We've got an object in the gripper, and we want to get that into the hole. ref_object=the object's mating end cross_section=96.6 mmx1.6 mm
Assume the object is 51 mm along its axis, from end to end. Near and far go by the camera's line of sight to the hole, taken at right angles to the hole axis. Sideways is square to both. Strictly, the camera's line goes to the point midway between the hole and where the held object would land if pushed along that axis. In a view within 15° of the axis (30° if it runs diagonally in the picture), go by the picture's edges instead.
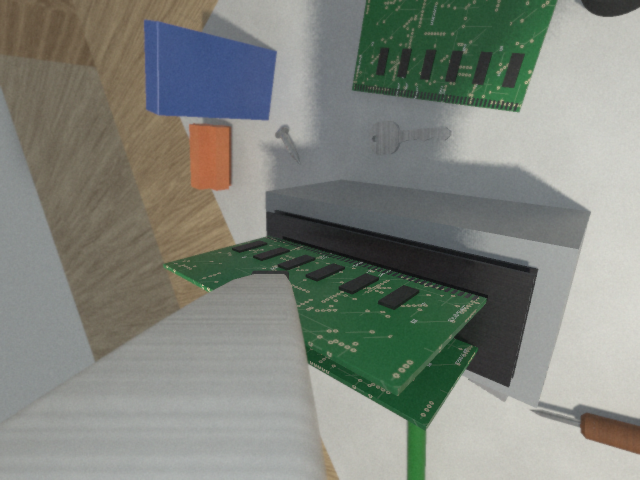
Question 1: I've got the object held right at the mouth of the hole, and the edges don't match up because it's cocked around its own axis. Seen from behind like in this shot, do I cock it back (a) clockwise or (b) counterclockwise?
a
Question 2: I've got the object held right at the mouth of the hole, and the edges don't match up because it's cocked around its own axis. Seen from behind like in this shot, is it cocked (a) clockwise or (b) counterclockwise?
b
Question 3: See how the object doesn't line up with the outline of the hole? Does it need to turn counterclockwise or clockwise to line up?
clockwise
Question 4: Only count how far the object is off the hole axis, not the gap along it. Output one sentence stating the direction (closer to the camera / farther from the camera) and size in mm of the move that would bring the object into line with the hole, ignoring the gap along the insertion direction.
Move it 6 mm farther from the camera.
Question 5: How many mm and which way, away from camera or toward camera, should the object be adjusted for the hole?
6 mm away from the camera.
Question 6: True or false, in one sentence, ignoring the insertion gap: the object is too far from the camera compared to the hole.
False, it is not too far from the camera.
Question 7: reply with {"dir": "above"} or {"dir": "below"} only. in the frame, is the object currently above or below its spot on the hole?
{"dir": "above"}
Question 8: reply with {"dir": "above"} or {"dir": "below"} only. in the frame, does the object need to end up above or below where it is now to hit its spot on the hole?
{"dir": "below"}
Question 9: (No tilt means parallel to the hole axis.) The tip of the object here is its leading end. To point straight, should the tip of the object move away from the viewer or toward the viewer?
away
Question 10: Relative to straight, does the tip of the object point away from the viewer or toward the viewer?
toward
